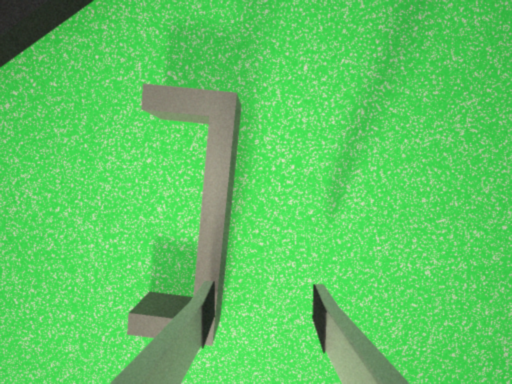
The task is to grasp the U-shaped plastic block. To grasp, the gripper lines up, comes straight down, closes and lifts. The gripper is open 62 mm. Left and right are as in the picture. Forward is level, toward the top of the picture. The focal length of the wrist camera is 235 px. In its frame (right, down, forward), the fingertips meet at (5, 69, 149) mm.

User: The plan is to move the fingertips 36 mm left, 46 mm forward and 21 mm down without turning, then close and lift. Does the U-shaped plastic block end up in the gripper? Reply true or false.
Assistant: true

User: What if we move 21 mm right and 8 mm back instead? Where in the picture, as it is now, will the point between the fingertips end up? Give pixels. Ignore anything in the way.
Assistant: (297, 312)

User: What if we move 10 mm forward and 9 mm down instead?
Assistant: (263, 277)

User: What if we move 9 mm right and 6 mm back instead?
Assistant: (277, 309)

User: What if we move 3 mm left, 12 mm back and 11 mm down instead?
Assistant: (259, 307)

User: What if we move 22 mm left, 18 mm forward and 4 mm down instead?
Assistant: (230, 269)

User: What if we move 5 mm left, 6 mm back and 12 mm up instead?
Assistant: (255, 320)

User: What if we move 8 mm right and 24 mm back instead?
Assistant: (275, 335)
